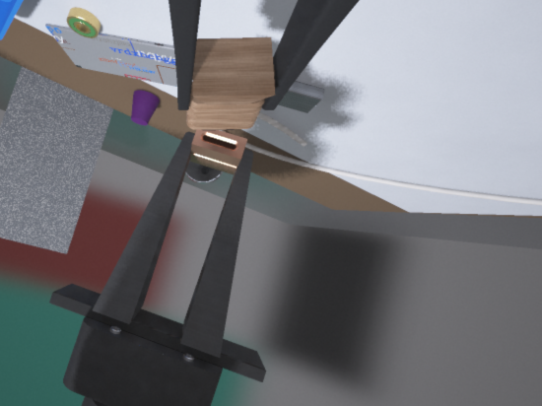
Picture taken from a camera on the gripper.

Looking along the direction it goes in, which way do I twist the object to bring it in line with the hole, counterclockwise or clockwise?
Twist it 19° clockwise.

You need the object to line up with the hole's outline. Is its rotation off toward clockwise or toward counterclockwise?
It's off toward counterclockwise.

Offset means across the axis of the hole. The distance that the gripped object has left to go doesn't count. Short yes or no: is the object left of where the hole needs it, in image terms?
Yes

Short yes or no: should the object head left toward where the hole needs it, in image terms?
No

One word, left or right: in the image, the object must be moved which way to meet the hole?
right

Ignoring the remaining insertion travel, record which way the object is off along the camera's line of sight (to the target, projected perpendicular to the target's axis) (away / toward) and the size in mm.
Away, 1.7 mm

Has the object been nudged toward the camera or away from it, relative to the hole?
Away from it
